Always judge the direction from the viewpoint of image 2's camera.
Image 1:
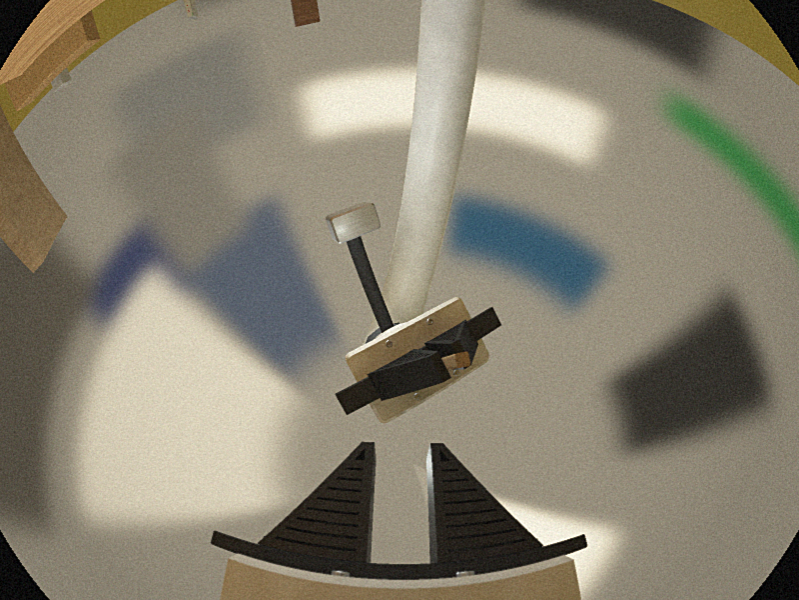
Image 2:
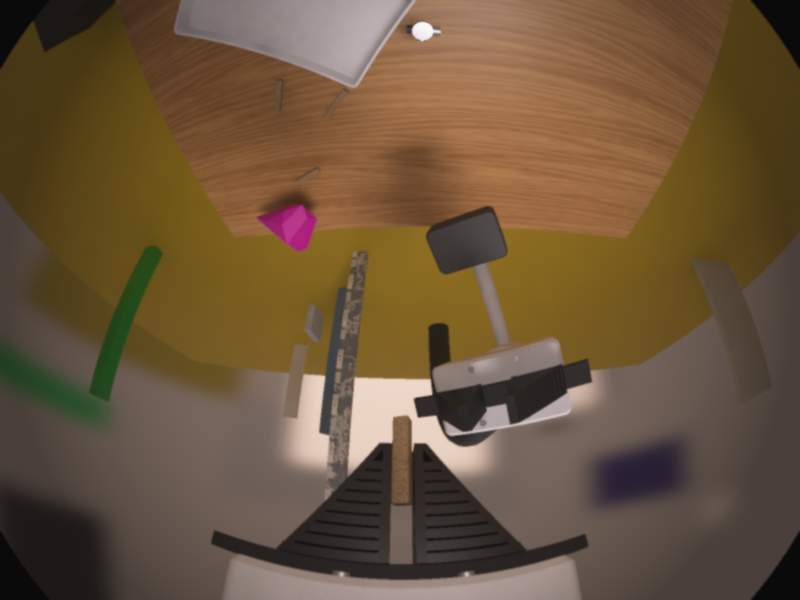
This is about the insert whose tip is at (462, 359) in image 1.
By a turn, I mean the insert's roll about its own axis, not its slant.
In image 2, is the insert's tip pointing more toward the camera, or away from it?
away
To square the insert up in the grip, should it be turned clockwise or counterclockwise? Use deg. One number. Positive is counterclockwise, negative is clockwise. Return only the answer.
-19.3
